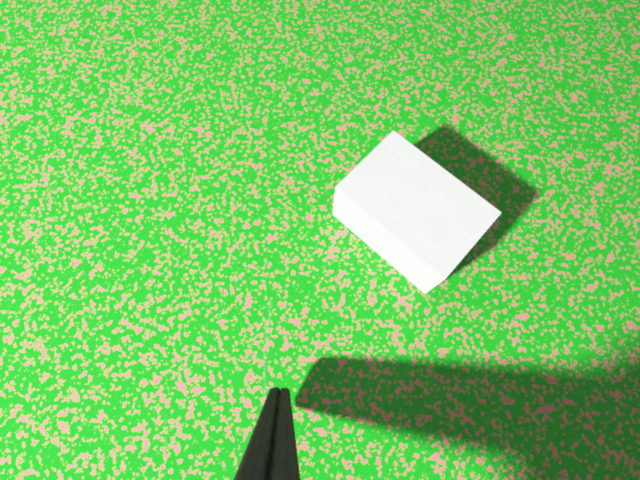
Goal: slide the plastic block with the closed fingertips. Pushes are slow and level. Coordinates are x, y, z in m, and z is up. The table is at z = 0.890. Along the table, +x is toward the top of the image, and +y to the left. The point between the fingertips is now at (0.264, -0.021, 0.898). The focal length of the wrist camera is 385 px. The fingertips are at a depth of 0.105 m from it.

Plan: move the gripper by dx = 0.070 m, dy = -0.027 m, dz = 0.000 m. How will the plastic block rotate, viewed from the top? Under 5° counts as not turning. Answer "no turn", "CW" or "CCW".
CW
